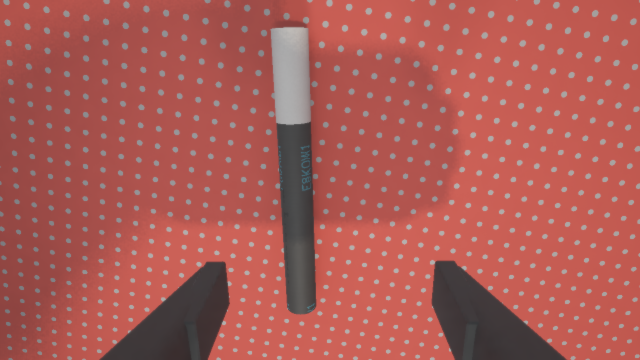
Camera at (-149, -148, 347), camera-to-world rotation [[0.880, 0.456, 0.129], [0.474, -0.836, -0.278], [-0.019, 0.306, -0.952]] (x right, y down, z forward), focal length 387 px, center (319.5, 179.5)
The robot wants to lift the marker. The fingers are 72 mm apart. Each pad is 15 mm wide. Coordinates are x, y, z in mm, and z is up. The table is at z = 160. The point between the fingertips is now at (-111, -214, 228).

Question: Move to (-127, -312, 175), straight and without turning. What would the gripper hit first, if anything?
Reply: Nothing

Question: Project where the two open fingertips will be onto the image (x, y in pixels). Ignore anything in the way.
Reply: (154, 352) and (285, 352)

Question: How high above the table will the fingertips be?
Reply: 15 mm
